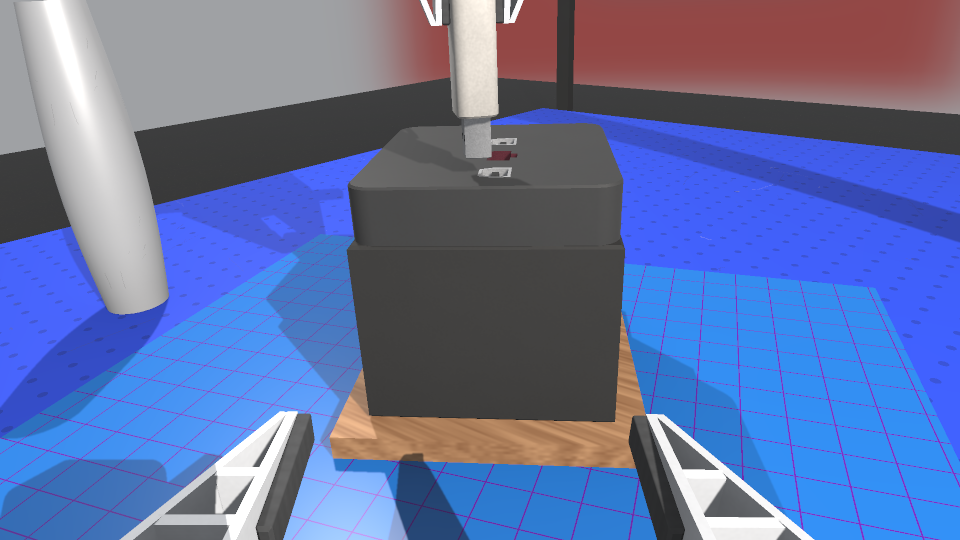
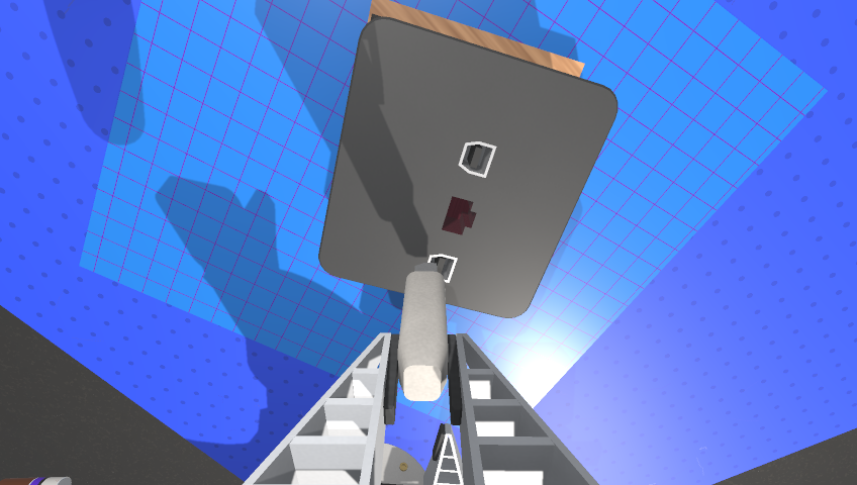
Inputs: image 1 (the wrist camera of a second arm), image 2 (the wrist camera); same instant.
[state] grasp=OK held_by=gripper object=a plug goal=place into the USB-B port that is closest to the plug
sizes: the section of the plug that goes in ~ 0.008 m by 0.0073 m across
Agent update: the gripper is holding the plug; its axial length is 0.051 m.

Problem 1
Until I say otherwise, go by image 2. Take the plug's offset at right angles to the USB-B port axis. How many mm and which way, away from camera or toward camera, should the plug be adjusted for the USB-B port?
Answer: 0.7 mm away from the camera.

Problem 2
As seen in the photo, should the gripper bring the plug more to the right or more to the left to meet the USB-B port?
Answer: It should bring it more to the right.

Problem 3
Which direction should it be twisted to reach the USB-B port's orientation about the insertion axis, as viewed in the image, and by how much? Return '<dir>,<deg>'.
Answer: clockwise,15
